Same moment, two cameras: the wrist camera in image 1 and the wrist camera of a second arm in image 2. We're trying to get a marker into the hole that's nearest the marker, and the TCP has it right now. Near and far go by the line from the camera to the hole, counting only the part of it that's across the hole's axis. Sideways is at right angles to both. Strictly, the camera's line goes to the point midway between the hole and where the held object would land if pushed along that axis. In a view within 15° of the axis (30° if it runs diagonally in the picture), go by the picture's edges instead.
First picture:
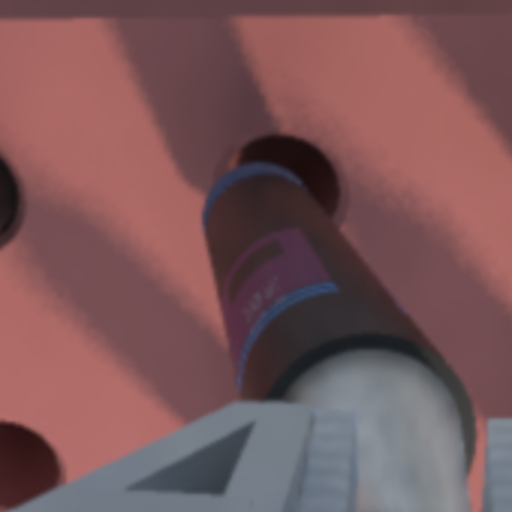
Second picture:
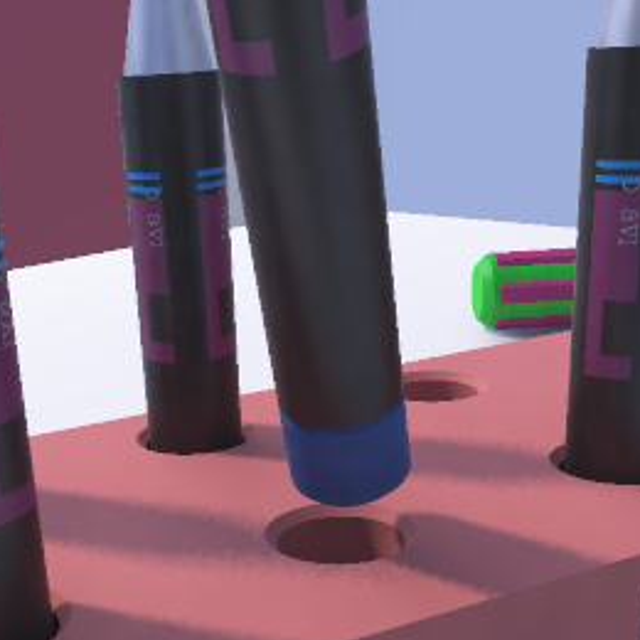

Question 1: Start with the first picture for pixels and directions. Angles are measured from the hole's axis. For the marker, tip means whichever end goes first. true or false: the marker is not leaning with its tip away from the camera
false

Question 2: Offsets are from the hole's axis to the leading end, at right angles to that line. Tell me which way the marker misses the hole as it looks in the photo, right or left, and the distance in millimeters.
Left, 2 millimeters

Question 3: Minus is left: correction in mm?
2 mm

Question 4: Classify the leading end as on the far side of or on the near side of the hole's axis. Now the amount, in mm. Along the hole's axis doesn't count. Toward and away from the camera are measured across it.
Far side, 2 mm

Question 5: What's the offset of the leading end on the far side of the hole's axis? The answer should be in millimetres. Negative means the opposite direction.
2

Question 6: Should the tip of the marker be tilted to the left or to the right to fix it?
The tip should be tilted to the right.

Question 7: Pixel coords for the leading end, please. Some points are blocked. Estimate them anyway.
(257, 217)

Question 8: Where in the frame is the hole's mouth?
(280, 193)

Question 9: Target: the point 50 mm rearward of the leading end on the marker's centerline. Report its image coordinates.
(300, 306)

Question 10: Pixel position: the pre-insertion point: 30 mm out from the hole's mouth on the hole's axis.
(247, 286)

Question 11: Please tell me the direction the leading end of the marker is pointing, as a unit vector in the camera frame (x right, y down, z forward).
[-0.16, -0.24, 0.96]

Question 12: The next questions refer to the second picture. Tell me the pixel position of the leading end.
(351, 474)

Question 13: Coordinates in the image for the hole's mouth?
(340, 531)

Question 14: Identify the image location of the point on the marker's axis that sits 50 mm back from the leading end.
(292, 42)

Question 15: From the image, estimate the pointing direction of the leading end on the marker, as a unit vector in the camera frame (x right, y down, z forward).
[0.18, 0.78, 0.60]

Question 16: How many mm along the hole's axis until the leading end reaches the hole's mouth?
7 mm

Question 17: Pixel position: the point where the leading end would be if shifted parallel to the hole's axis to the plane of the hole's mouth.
(352, 525)

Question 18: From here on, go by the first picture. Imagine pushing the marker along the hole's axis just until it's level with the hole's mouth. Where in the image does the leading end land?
(264, 199)

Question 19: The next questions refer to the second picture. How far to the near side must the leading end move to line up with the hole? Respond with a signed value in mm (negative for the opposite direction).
2
